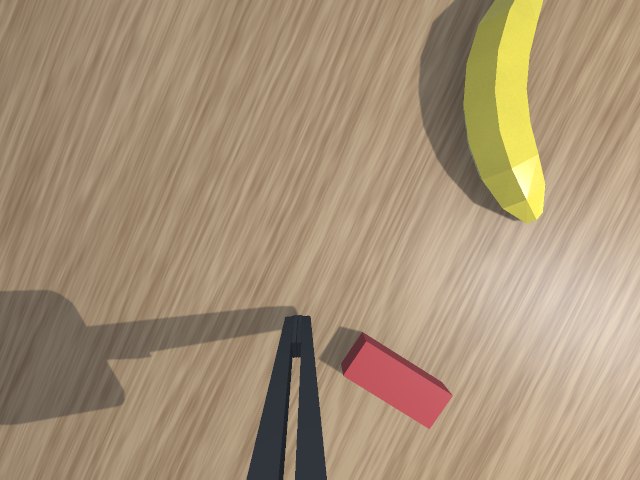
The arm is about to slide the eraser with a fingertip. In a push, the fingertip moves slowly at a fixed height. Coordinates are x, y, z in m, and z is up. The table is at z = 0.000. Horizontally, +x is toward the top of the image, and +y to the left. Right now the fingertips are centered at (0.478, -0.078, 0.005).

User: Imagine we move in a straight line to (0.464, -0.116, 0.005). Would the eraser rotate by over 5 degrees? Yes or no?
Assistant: Yes

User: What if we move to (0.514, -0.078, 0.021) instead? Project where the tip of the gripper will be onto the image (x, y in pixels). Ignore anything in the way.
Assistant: (295, 256)
